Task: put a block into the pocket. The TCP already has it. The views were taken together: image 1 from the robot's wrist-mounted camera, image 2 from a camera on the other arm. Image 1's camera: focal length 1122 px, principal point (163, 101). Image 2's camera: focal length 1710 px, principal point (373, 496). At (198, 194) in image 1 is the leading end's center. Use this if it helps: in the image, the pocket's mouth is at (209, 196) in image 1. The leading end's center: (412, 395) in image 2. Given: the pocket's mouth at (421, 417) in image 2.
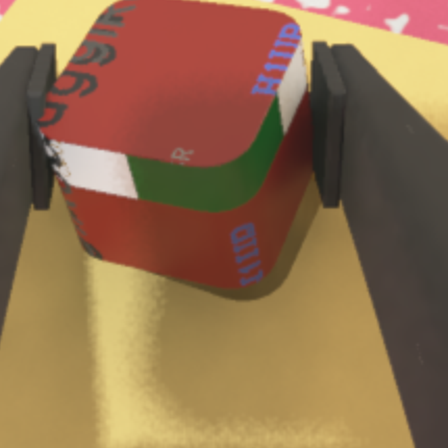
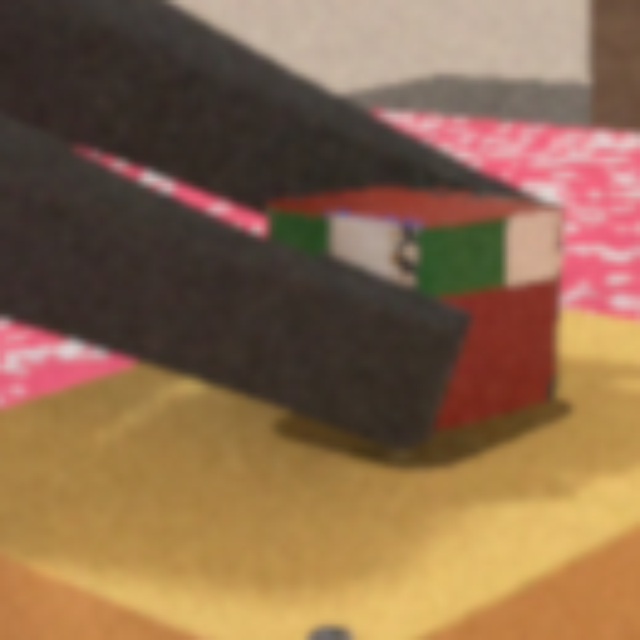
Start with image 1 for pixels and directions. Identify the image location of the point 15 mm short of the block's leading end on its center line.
(182, 124)

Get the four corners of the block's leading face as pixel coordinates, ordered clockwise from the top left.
(146, 109), (327, 139), (261, 298), (65, 253)

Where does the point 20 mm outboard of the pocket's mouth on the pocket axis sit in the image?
(203, 105)

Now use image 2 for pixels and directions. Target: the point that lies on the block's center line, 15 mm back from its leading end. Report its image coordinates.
(414, 281)

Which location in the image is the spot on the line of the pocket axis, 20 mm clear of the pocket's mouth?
(411, 267)

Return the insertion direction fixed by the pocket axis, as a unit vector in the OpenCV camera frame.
[0.07, 0.93, 0.36]

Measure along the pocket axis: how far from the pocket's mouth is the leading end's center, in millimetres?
2.5 mm

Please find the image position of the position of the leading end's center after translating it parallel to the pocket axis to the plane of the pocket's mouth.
(414, 413)

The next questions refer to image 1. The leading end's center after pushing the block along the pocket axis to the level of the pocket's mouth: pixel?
(199, 205)

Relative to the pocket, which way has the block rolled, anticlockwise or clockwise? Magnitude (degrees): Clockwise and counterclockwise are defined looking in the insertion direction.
2 degrees anticlockwise

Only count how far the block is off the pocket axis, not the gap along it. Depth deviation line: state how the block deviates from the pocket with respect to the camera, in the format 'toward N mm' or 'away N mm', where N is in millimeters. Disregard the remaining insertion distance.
toward 1.5 mm

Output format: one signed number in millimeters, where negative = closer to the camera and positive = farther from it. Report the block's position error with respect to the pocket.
-1.5

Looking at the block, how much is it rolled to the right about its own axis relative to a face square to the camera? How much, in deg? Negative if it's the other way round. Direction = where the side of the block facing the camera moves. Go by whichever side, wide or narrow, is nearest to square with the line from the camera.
-31

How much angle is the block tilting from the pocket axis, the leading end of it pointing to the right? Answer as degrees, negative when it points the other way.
6

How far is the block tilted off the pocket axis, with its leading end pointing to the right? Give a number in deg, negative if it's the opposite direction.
6

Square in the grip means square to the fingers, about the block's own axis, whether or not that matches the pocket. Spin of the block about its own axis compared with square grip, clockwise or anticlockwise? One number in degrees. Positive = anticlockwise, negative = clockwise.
-23

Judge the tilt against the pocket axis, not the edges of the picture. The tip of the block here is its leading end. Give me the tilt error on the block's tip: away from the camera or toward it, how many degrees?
Toward the camera, 3°

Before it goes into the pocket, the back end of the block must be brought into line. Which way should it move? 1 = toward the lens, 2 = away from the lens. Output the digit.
1

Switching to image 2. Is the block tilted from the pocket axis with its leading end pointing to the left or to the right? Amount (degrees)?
4 degrees left

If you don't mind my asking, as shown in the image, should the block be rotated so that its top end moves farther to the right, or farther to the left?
Its top end should move 4° farther to the left.
